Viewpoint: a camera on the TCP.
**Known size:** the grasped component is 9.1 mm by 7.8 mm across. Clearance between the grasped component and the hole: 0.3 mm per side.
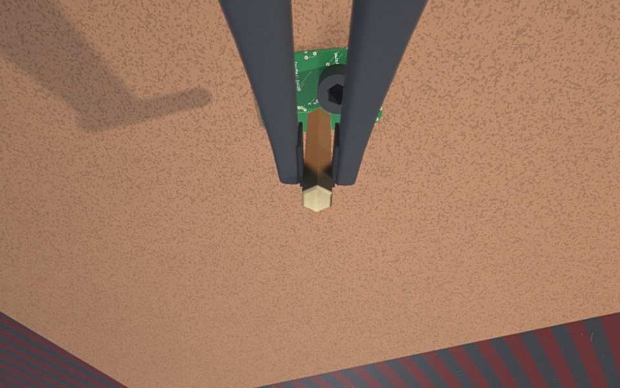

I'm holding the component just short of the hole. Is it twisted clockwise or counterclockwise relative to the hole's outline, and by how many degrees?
Clockwise, 8 degrees.
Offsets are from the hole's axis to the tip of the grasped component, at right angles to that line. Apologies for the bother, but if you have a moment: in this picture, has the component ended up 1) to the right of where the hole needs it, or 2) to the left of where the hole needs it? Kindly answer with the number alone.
2
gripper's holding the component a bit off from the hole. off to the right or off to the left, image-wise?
to the left
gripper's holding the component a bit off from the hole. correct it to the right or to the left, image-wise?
to the right
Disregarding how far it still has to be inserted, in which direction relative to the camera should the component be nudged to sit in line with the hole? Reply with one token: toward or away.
away
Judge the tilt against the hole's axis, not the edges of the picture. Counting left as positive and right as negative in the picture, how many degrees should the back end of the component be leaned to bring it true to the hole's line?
3°
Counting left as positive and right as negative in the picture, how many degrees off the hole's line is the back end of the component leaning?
-3°
